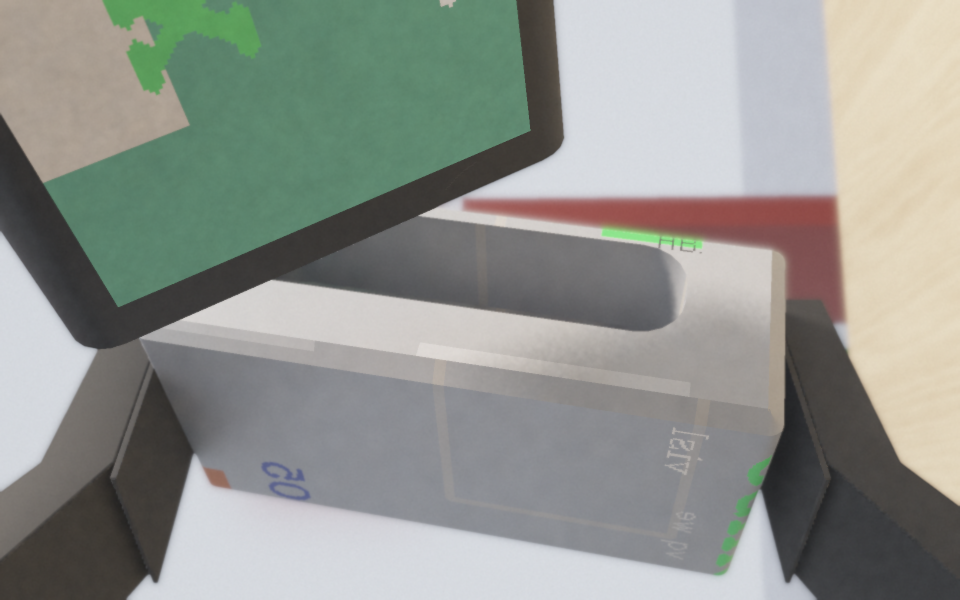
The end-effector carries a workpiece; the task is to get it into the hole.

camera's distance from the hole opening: 12.8 cm

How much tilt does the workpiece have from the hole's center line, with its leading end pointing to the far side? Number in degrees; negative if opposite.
-3

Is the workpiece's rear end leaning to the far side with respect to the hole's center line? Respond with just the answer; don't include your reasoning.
yes
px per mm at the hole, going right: 7.7
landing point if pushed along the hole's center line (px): (348, 322)
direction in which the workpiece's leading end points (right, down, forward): [0.12, 0.66, 0.74]

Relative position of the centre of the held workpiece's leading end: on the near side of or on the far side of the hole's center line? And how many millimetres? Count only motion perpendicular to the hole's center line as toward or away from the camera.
near side, 8 mm
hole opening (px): (452, 261)

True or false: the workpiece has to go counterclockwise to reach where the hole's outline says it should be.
False.

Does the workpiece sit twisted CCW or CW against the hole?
It sits twisted 39° CCW.

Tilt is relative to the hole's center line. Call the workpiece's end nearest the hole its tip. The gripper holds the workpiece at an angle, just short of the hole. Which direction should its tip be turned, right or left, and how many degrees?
Left, 5 degrees
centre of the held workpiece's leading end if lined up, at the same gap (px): (444, 153)
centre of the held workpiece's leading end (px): (325, 216)
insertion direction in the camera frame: [0.03, 0.64, 0.77]
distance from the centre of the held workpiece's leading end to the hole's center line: 16 mm
